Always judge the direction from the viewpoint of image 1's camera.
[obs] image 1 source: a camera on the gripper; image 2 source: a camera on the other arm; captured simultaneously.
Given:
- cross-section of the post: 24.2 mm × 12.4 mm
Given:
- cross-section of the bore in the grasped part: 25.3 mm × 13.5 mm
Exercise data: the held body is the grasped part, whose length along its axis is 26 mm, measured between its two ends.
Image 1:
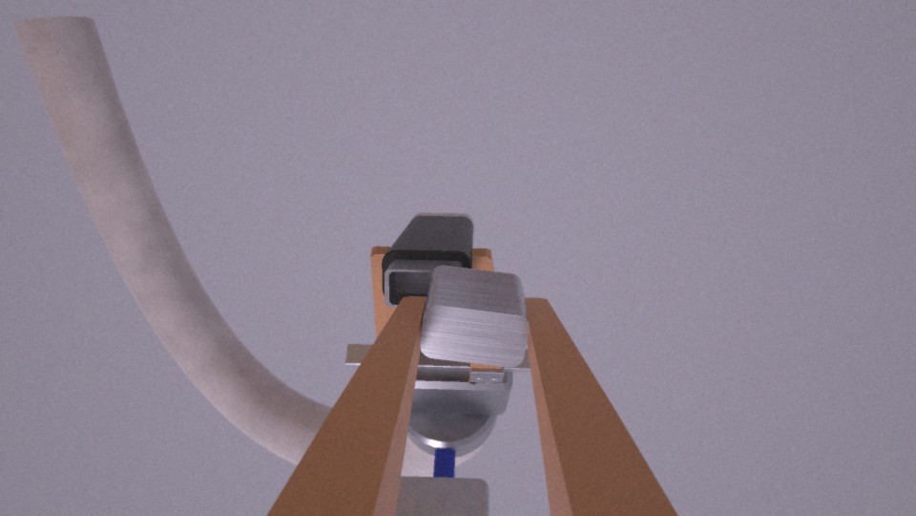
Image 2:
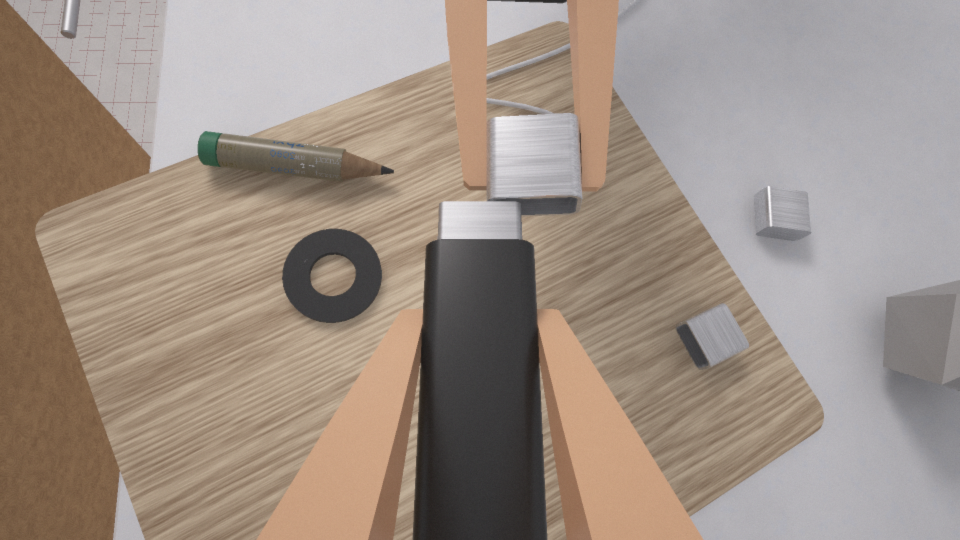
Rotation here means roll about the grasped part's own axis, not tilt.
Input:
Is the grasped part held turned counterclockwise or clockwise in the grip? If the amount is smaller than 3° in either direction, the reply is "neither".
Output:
Clockwise
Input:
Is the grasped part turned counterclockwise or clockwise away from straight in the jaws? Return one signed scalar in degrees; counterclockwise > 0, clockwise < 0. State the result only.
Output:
-7
